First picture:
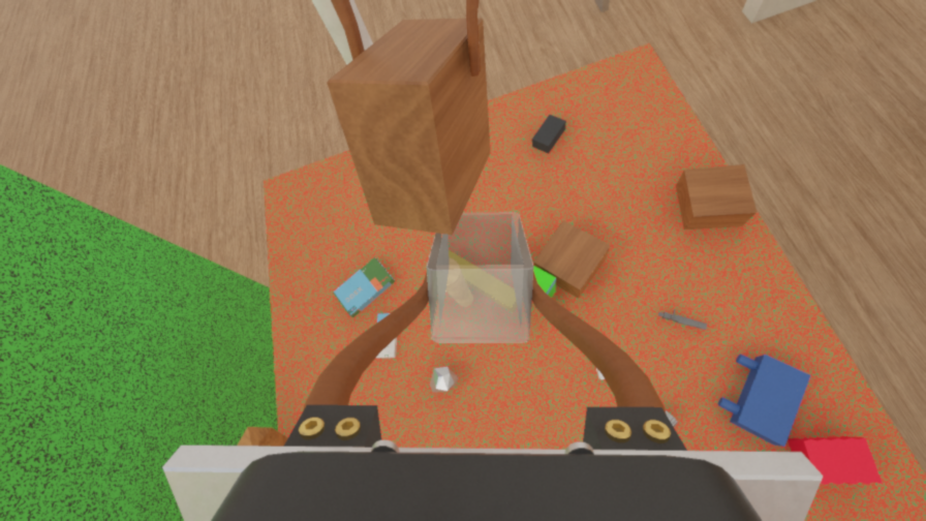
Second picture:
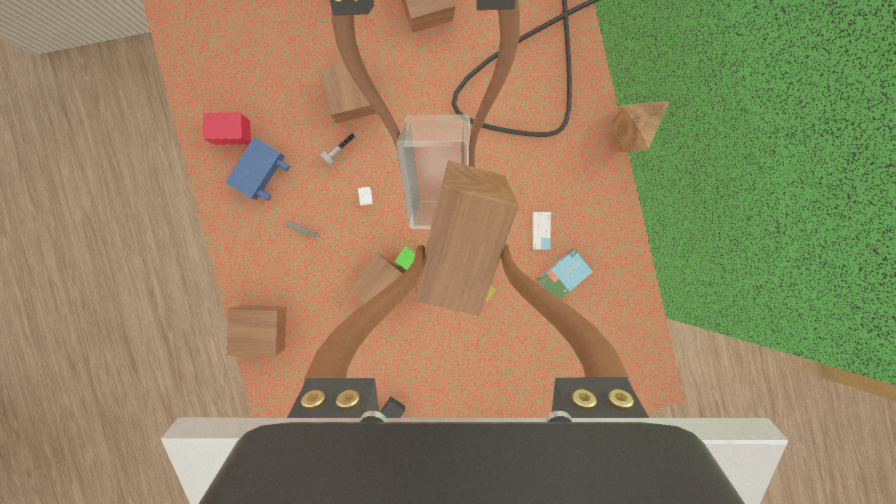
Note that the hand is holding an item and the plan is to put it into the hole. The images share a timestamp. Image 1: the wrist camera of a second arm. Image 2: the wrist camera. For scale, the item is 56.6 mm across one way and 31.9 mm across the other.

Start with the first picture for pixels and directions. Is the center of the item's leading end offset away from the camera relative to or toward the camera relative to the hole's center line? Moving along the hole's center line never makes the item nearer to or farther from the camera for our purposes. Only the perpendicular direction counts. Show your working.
The first picture: leading end at (437, 187), hole at (479, 236)
The second picture: leading end at (462, 215), hole at (435, 189)
Let g be the gap along the axis, d the offset away from the first picture's camera, and s the offset to the right in the first picture
s ≈ -17.4 mm
In the first picture it looks 20.8 mm out along the axis: 0.93 g + 0.37 d + 0.02 s = 20.8
In the second picture it looks 11.8 mm out along the axis: 0.58 g + 0.78 d + 0.22 s = 11.8
Solving: g = 21.0 mm, d = 4.4 mm
So: away
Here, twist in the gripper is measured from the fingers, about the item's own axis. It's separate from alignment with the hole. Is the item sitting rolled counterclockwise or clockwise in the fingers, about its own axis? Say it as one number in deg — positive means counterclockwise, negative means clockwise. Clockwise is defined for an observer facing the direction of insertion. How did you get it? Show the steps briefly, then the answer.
Across its leading end, its midline runs from (404, 183) to (472, 190)
Square in the fingers, that would run from (401, 189) to (473, 184)
So it's rolled about 16° clockwise
So: -16
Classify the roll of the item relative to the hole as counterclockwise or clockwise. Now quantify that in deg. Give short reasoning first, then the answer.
Across its leading end, its midline runs from (404, 183) to (472, 190)
Matched to the hole, that would run from (401, 189) to (473, 184)
So it's rolled about 16° clockwise
So: 16° clockwise
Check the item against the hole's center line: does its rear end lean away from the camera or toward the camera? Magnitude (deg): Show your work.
If it were straight, the item would be seen about 75° from end-on
It's seen about 56° from end-on
Its rear end leans 75 - 56 = 19° toward the camera, so its leading end points away from the camera
So: 19° toward
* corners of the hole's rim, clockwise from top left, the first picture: (446, 214), (512, 214), (523, 264), (436, 265)
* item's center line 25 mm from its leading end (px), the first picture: (427, 132)
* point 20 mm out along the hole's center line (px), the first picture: (479, 191)
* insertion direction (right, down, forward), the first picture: [0.03, 0.90, 0.43]
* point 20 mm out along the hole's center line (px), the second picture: (431, 209)
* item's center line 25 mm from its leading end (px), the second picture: (462, 231)
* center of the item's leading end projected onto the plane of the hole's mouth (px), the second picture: (464, 193)
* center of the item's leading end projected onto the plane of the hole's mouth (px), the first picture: (440, 233)
